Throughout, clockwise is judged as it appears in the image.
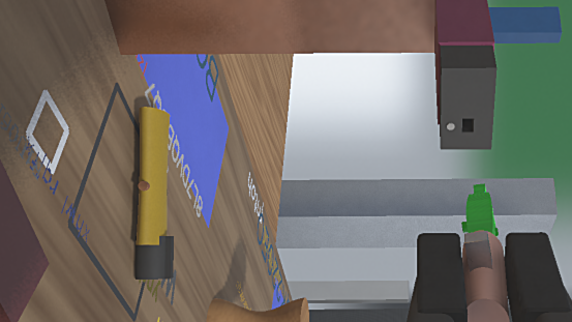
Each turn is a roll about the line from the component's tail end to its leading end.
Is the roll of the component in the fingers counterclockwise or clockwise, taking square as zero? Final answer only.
counterclockwise
